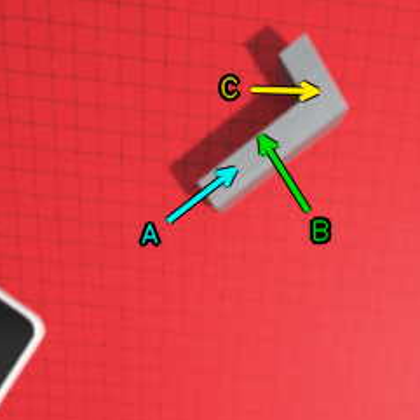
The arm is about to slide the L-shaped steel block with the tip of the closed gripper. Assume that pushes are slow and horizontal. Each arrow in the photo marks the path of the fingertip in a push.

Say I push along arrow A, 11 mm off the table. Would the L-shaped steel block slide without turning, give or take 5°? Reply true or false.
true
